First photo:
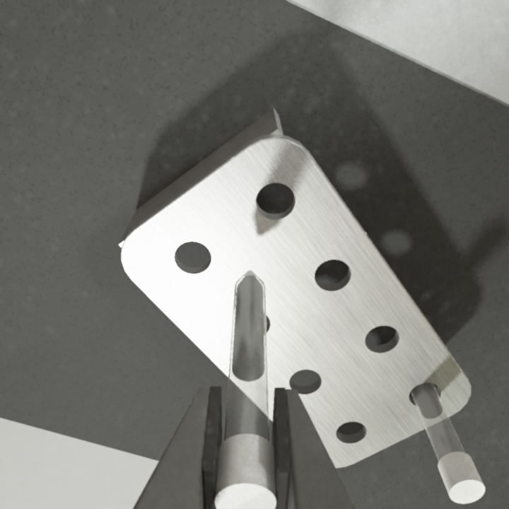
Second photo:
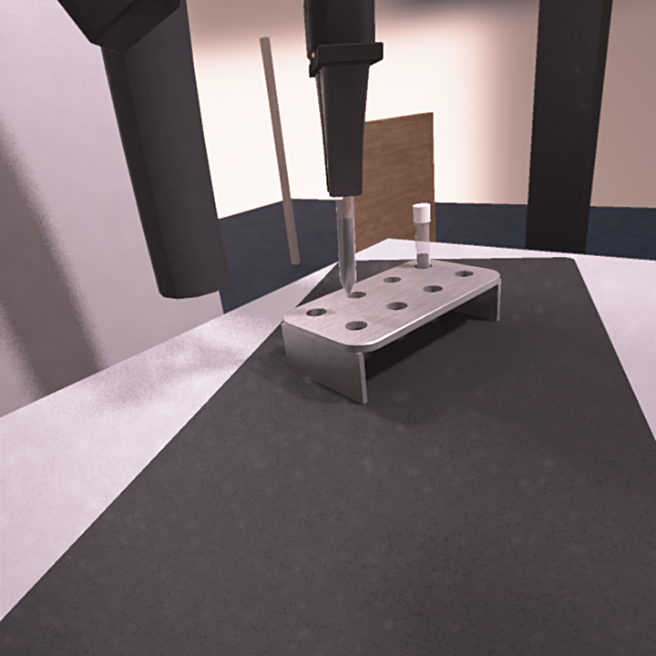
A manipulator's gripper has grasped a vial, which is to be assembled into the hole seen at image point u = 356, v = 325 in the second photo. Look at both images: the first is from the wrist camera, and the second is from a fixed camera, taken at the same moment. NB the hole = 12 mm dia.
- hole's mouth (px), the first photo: [192, 258]

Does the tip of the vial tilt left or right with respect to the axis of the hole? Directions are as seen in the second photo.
left
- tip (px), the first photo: [250, 273]

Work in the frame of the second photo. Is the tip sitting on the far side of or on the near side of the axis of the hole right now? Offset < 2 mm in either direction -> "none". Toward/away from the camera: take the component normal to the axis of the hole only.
far side

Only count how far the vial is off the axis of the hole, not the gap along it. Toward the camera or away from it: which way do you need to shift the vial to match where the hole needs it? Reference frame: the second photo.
Toward

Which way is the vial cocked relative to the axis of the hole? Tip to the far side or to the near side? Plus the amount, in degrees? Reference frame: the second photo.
far side, 1 degree
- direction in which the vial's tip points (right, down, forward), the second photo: [0.06, 0.91, 0.42]
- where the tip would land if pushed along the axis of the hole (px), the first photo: [250, 256]
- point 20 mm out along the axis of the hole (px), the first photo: [186, 291]
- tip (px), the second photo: [348, 294]
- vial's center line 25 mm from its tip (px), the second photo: [346, 250]
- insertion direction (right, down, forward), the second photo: [0.11, 0.91, 0.40]

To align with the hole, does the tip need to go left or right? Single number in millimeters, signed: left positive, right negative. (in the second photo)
-2.4
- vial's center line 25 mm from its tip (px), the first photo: [249, 325]
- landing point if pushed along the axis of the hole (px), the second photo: [350, 312]
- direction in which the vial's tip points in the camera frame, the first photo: [0.00, -0.51, 0.86]

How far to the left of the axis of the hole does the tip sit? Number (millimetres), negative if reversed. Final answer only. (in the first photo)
-18.0
